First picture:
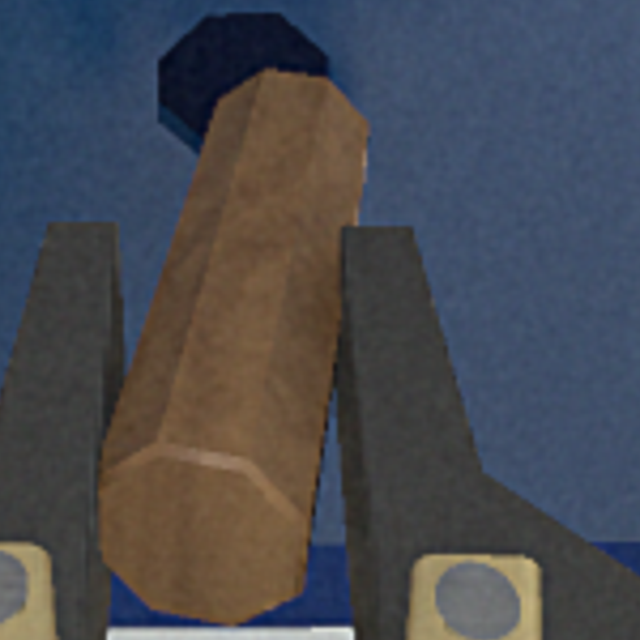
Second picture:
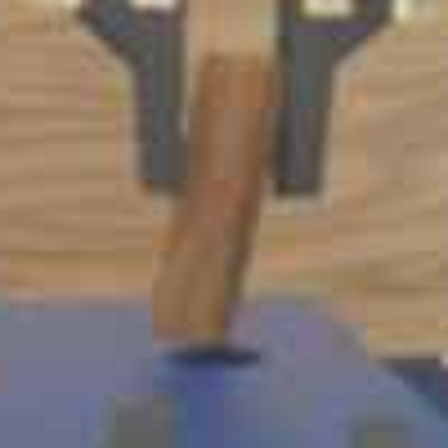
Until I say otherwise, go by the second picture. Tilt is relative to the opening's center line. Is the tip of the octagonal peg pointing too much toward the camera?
Yes
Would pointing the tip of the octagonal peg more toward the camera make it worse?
Yes
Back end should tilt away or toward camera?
toward
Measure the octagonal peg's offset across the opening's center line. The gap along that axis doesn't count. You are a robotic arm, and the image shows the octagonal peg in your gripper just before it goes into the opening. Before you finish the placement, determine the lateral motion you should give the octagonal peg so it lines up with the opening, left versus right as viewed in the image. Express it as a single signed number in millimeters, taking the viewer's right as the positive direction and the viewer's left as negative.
+5 mm
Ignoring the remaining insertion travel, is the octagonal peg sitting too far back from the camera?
Yes.
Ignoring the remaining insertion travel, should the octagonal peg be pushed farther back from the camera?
No.
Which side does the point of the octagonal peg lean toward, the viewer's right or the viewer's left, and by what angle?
The viewer's left, 12°
